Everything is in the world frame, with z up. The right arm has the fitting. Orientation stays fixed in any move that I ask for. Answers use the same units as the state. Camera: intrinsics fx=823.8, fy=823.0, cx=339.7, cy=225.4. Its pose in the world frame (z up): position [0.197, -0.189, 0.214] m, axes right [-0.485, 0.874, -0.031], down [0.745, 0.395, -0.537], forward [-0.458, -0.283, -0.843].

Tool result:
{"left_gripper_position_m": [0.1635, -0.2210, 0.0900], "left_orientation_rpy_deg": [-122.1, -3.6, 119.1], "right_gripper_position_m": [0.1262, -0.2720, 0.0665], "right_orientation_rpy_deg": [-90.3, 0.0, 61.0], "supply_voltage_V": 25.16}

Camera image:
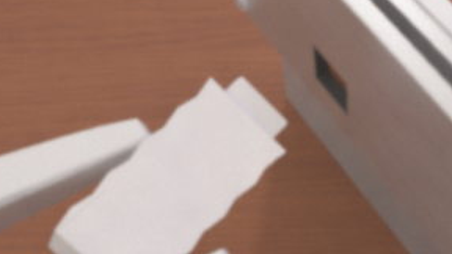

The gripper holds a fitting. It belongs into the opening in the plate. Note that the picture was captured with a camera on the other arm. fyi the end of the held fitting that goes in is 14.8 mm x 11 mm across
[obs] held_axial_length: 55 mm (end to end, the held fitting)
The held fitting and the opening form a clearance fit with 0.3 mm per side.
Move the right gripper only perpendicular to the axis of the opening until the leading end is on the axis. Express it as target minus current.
[0.0000, 0.0001, -0.0029]
